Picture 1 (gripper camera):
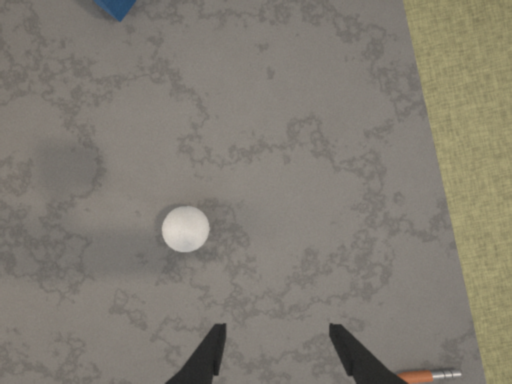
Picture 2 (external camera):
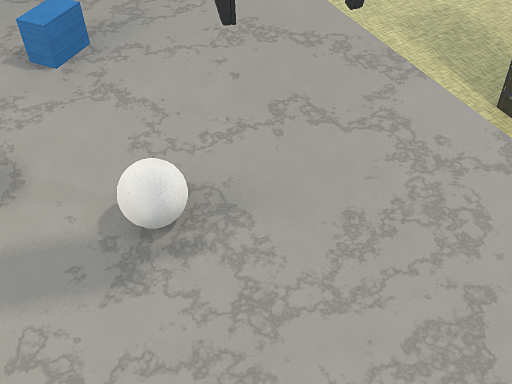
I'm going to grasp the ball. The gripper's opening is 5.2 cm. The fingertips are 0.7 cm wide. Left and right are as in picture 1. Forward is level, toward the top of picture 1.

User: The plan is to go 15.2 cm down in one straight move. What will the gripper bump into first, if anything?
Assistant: The table
